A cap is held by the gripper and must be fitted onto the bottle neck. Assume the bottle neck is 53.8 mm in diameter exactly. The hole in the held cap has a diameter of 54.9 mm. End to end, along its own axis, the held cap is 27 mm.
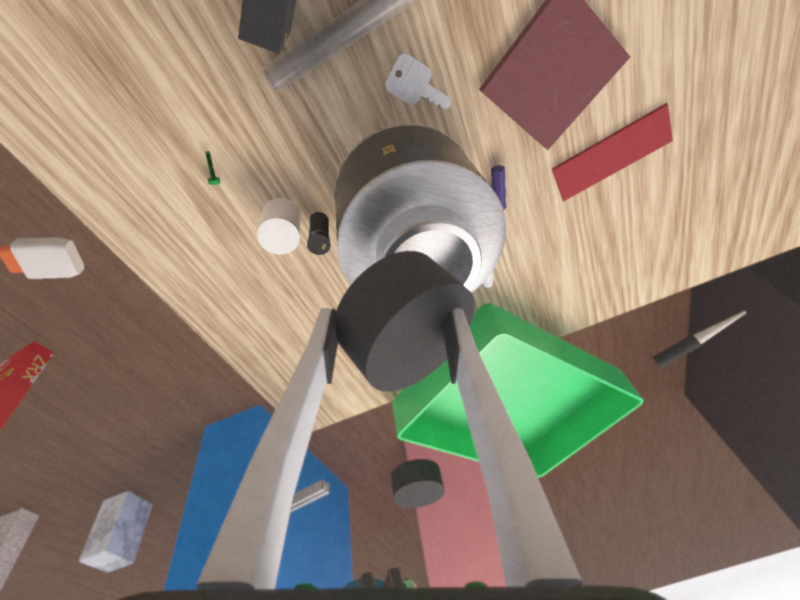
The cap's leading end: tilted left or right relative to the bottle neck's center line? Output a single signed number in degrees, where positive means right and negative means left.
-25
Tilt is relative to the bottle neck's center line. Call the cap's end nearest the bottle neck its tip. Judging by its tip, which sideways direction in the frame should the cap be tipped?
Right
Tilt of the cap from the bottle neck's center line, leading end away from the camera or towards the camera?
towards
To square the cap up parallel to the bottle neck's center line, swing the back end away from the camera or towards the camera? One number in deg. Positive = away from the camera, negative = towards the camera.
-13
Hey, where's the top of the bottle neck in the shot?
(431, 268)
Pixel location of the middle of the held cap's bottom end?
(388, 304)
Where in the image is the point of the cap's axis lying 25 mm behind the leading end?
(420, 337)
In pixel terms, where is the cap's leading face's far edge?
(396, 340)
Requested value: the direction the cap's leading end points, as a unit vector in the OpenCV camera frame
[-0.58, -0.57, 0.58]
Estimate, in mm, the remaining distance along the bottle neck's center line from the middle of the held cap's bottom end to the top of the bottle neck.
21 mm
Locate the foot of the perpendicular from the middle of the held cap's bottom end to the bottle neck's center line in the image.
(440, 293)
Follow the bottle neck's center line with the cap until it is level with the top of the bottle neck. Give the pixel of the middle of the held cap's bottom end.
(383, 279)
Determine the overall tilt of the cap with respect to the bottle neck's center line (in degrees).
28°
